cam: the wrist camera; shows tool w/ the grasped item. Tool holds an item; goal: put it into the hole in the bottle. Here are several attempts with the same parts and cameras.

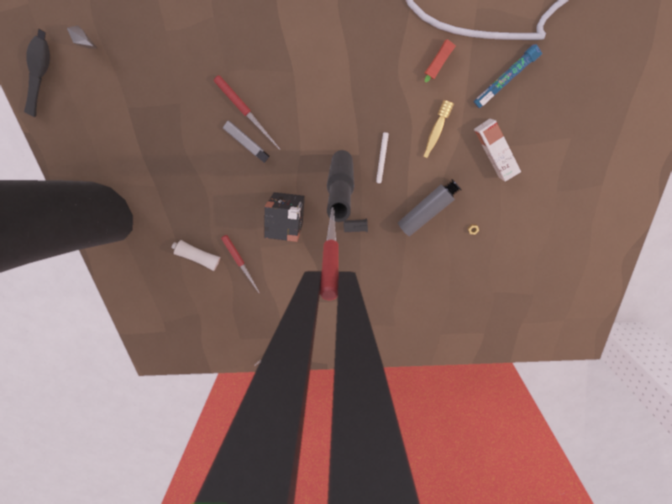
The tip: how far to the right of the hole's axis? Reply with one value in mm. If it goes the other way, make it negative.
-4.0
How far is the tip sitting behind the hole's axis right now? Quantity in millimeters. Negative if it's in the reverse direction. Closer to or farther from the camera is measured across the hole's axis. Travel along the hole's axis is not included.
-2.2
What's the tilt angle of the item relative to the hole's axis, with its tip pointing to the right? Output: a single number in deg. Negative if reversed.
-2
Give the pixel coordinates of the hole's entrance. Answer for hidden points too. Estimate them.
[338, 210]
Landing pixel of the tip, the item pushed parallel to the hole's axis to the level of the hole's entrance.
[332, 206]
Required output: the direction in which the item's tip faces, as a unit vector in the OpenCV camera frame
[0.00, -0.56, 0.83]

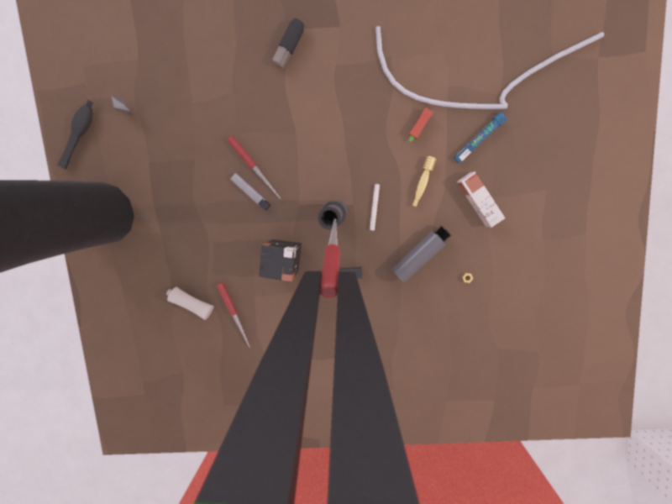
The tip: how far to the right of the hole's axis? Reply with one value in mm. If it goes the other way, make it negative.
4.4
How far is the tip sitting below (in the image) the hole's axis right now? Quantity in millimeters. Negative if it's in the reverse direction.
0.2
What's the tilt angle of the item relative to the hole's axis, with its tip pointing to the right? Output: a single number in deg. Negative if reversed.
-1
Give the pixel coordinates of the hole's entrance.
[329, 218]
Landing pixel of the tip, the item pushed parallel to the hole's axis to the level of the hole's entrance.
[335, 218]
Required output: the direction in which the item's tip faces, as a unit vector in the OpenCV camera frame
[0.02, -0.46, 0.89]

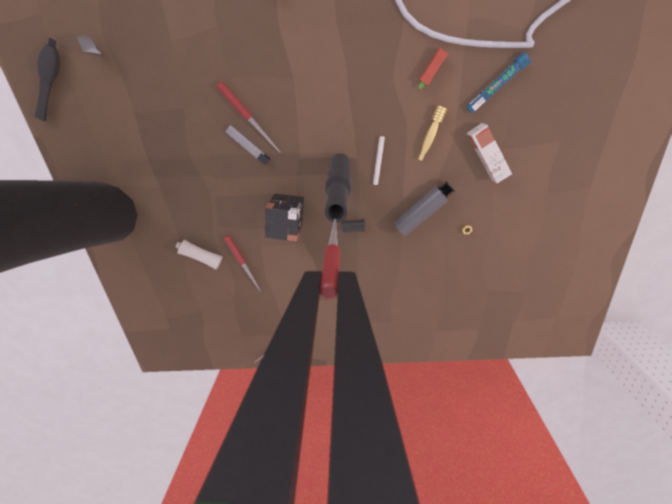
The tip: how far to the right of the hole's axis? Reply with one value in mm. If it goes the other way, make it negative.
0.0
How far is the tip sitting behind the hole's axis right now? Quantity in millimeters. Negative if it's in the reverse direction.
0.0
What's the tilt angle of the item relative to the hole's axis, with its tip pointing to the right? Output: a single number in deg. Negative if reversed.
0
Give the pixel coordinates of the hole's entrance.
[335, 212]
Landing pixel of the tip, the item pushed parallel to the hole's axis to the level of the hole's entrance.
[335, 212]
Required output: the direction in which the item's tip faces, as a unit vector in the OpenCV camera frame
[0.02, -0.46, 0.89]

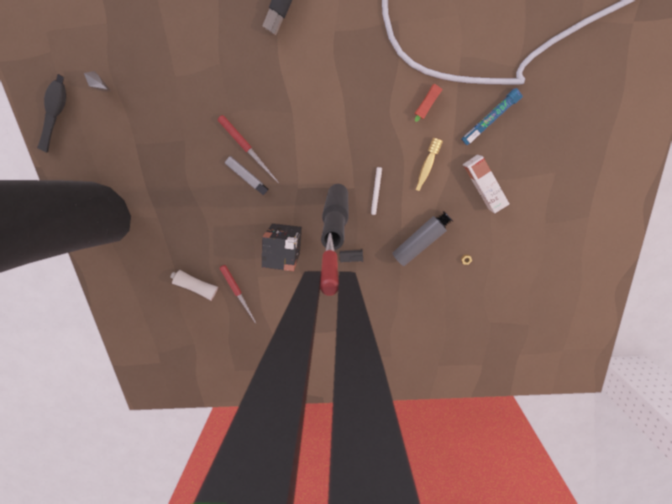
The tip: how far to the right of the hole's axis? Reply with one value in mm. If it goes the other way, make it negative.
-2.1
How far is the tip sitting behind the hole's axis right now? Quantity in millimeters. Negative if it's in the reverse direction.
-4.6
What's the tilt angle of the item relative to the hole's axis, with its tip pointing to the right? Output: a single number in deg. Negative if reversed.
-2
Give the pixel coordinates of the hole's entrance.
[332, 239]
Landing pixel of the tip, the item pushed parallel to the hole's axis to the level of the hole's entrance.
[330, 232]
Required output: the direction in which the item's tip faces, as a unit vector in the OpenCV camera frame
[-0.03, -0.33, 0.94]

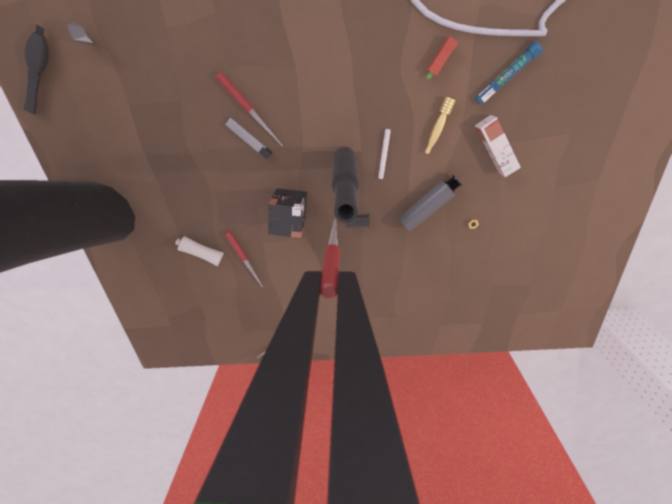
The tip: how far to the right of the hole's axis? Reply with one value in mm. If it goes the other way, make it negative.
-6.8
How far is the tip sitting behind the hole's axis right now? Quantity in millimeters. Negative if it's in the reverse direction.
2.6
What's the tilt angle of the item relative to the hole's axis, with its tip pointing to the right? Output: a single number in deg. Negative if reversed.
1
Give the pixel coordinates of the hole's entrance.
[345, 212]
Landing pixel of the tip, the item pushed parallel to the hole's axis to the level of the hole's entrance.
[335, 215]
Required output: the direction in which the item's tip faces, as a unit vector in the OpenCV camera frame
[0.02, -0.46, 0.89]

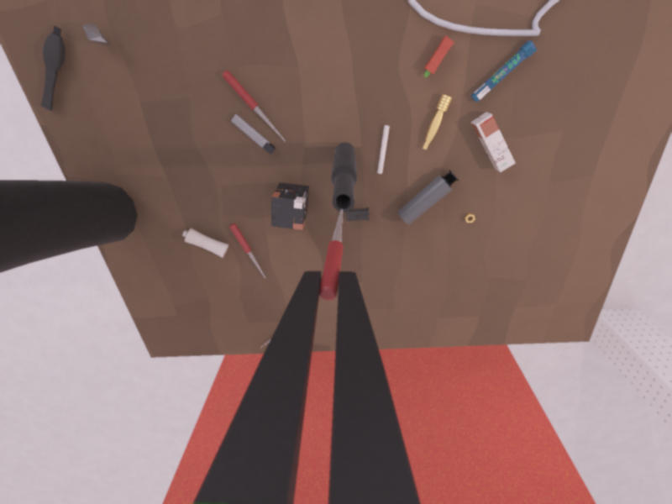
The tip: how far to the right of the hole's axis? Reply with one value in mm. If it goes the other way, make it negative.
-0.7
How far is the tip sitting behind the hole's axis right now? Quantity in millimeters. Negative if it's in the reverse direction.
-3.4
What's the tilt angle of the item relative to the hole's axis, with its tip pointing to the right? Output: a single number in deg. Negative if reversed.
3
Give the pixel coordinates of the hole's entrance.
[343, 201]
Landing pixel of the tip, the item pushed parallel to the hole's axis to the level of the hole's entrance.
[342, 197]
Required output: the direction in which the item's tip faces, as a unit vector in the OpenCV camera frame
[0.07, -0.55, 0.84]

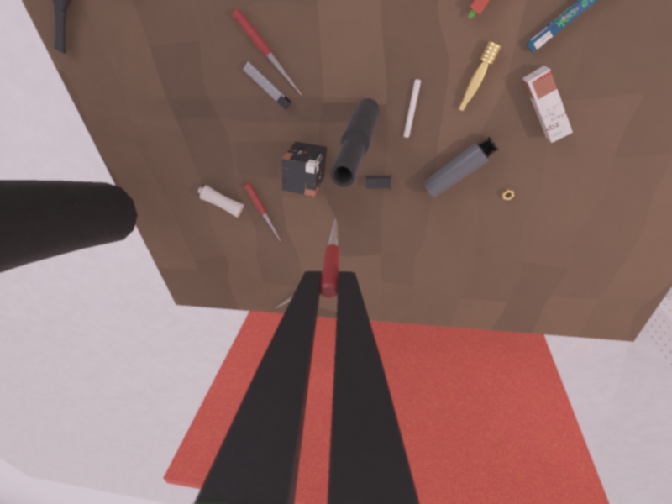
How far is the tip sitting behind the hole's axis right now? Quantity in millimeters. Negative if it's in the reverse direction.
28.0
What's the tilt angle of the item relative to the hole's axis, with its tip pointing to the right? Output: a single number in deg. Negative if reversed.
-5
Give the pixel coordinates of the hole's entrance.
[342, 175]
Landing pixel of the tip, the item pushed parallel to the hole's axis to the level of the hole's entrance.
[336, 215]
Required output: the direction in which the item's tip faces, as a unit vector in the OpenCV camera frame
[0.02, -0.46, 0.89]
